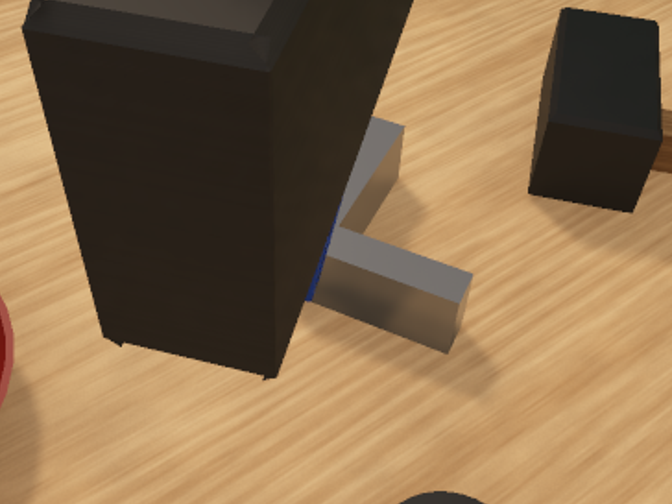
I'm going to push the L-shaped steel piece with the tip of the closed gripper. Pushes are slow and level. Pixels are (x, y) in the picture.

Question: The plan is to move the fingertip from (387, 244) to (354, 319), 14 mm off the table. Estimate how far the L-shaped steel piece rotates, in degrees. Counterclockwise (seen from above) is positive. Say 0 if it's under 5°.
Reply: -10
